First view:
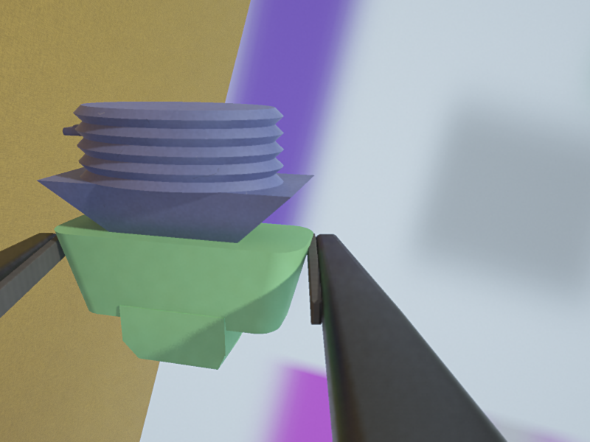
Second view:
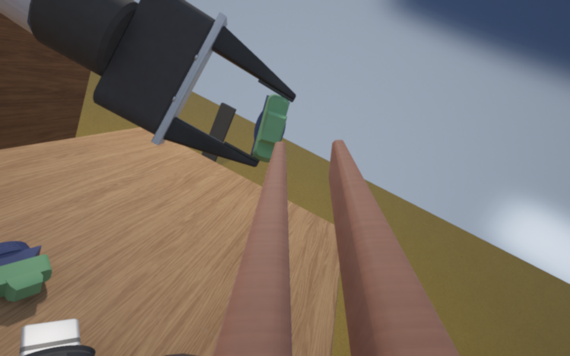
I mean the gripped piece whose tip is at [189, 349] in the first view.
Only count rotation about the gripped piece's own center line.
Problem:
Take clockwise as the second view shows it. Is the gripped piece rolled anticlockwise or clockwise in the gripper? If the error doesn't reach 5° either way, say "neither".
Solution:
anticlockwise
